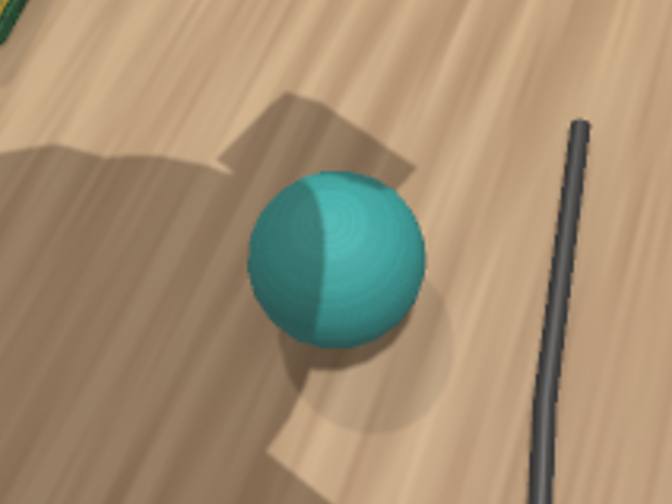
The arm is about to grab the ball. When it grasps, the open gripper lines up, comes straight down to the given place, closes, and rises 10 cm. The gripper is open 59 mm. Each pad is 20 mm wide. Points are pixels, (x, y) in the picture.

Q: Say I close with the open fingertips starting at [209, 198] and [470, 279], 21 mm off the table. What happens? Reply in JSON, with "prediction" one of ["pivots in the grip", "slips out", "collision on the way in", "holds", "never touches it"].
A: {"prediction": "holds"}
